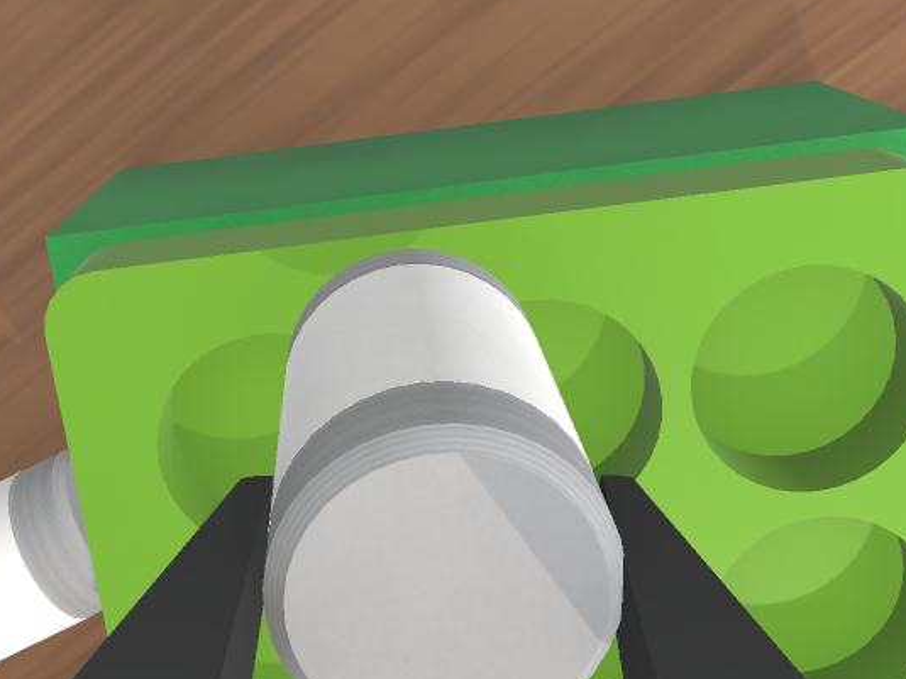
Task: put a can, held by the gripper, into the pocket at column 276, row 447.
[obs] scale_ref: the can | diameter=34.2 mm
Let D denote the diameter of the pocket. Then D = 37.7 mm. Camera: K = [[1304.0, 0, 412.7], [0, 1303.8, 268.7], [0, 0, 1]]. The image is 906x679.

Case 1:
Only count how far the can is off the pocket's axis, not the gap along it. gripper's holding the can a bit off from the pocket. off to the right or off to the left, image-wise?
to the right

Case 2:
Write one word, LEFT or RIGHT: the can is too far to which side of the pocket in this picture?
RIGHT

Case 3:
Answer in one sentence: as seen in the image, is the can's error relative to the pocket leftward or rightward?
Its error is rightward.

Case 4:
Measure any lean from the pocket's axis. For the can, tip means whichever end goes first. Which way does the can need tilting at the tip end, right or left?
Right

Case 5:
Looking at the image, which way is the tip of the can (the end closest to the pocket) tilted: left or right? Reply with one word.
left

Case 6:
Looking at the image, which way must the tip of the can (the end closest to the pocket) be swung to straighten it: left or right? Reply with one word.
right

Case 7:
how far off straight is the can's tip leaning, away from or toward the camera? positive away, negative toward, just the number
-2°

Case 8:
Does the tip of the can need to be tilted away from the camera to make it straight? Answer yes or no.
yes

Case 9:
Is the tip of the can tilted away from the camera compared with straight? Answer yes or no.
no

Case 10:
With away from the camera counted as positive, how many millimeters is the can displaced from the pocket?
-23 mm

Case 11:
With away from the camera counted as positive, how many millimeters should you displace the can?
23 mm
